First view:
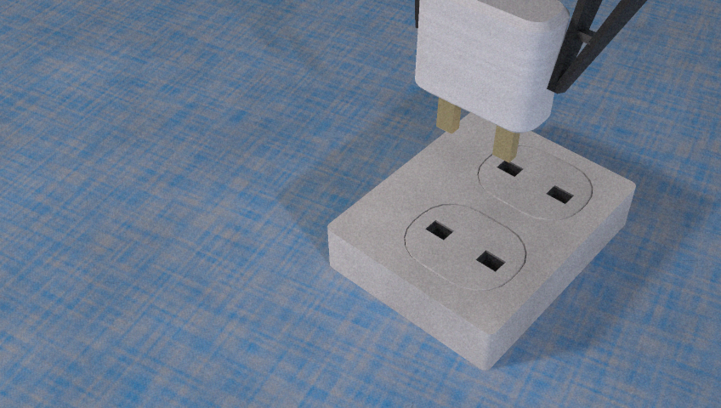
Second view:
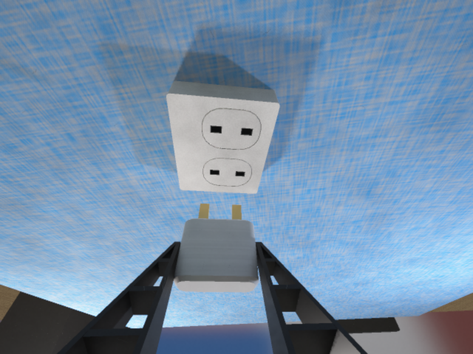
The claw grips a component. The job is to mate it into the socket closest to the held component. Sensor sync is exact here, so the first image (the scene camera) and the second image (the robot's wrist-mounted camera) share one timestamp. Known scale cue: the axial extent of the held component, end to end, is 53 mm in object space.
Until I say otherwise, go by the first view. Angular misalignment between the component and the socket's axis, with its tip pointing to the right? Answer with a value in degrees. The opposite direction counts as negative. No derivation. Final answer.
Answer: -1

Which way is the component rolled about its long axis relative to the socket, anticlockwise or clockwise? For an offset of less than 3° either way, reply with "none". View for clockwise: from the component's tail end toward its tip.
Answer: none

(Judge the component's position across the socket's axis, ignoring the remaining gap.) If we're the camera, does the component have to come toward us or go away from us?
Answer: toward us

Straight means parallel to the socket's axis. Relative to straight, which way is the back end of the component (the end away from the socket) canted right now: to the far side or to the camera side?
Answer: Far side

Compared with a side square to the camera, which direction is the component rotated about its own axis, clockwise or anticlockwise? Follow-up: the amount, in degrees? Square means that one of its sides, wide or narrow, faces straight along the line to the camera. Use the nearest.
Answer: Clockwise, 31°
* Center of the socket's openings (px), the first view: (464, 245)
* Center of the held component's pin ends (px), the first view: (475, 142)
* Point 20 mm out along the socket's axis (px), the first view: (468, 204)
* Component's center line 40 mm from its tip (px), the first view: (489, 33)
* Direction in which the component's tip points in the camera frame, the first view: [-0.01, 0.74, 0.67]
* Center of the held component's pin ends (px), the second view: (220, 205)
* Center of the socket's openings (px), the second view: (227, 173)
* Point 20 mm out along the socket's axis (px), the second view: (227, 190)
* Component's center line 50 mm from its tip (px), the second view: (216, 280)
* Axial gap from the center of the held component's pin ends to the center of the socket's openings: 40 mm
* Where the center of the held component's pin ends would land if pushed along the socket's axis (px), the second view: (222, 166)
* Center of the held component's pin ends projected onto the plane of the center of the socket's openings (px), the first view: (466, 227)

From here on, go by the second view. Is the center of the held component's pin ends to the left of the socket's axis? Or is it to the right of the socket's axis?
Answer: Left

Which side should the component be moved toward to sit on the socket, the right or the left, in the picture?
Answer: right
